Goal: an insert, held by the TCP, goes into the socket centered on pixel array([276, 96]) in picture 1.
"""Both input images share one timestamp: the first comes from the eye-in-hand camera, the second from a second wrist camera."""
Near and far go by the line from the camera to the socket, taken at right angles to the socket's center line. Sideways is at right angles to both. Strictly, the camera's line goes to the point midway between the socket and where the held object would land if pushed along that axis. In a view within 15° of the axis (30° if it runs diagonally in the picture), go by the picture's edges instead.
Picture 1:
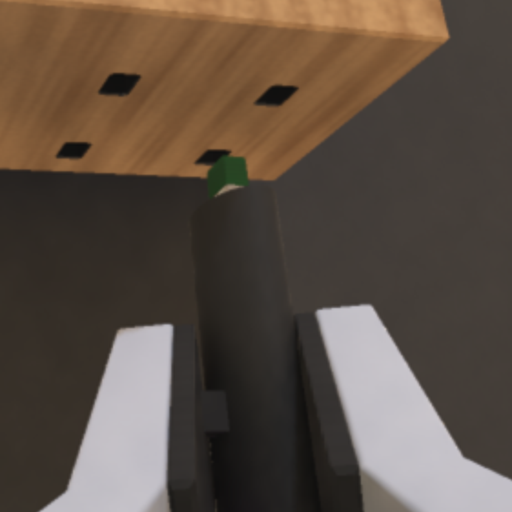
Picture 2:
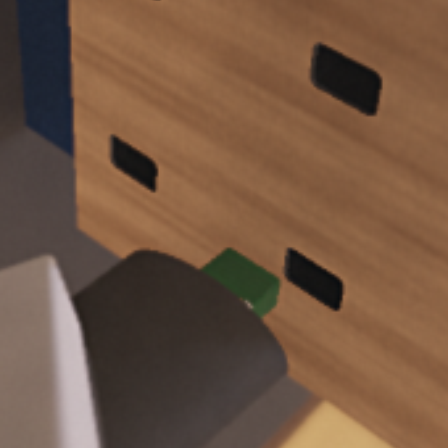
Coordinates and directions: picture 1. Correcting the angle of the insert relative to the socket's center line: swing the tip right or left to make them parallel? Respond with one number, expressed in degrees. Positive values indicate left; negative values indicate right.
0
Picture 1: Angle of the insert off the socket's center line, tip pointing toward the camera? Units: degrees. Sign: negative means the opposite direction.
-3
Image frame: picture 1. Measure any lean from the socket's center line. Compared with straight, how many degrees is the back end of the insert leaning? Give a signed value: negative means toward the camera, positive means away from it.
-3°
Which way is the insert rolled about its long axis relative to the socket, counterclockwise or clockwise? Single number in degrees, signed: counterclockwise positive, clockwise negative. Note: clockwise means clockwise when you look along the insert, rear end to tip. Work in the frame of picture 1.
-2
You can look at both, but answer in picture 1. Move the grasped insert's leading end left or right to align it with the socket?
right
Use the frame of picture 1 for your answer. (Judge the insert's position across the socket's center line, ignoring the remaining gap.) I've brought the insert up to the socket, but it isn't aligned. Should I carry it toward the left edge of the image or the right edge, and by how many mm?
The right edge, 7.0 mm
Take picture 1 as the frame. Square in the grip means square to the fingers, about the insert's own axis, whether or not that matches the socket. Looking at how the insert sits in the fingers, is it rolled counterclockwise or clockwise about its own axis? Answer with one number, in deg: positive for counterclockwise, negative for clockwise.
-26
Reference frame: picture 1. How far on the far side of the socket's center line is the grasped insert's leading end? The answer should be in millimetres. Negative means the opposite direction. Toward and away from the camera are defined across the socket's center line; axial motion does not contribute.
-5.0
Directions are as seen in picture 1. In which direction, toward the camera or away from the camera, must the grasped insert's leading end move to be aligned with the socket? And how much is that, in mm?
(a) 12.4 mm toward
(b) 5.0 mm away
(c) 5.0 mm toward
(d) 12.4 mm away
b
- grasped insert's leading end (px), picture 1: [225, 164]
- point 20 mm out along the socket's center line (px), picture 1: [299, 255]
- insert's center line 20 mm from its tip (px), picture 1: [246, 341]
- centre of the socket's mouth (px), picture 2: [313, 279]
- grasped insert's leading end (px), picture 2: [253, 275]
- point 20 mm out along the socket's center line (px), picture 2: [142, 411]
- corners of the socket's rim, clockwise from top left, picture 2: [288, 248], [342, 282], [337, 310], [284, 276]
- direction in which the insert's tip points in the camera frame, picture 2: [0.71, -0.54, 0.44]
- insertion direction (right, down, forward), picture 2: [0.74, -0.53, 0.40]
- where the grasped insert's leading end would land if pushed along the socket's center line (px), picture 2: [338, 211]
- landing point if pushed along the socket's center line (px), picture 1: [216, 86]
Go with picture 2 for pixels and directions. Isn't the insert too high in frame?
Yes
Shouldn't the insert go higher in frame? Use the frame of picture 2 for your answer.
No
